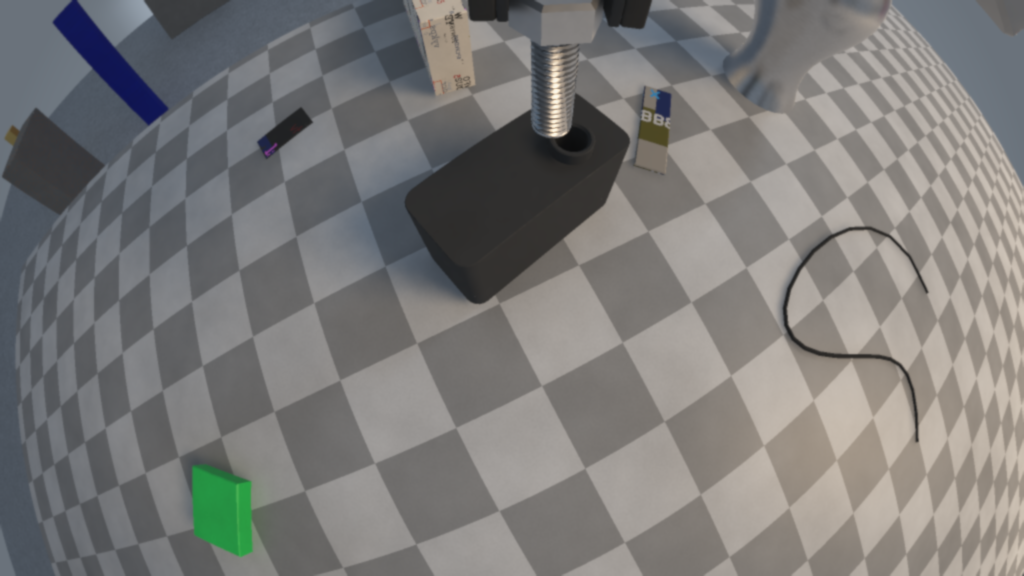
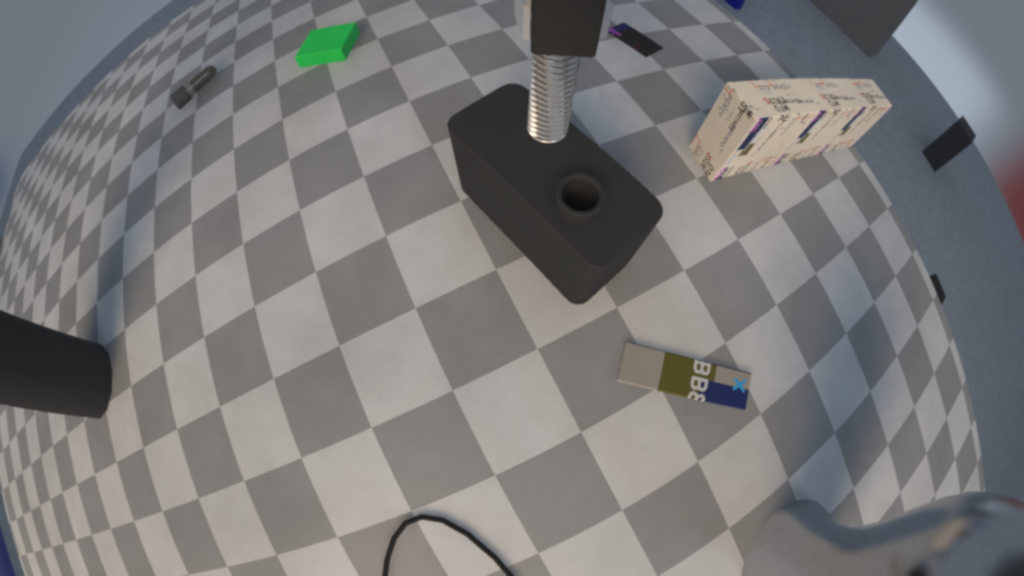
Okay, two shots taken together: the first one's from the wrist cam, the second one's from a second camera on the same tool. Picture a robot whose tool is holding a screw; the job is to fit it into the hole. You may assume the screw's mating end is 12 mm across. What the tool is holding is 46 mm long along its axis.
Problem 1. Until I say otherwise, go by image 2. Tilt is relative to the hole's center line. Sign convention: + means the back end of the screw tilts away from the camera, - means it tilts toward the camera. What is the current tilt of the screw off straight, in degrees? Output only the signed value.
+2
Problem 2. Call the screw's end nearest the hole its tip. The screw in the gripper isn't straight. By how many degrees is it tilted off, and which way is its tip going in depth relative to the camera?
2°, tip toward the camera
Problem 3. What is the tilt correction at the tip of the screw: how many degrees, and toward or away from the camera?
2° away from the camera
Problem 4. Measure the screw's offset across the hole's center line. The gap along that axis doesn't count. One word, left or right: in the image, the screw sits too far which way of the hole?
left
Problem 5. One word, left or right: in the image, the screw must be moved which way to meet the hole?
right
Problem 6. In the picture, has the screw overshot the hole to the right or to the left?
It has overshot to the left.
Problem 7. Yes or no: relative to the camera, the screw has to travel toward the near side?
Yes
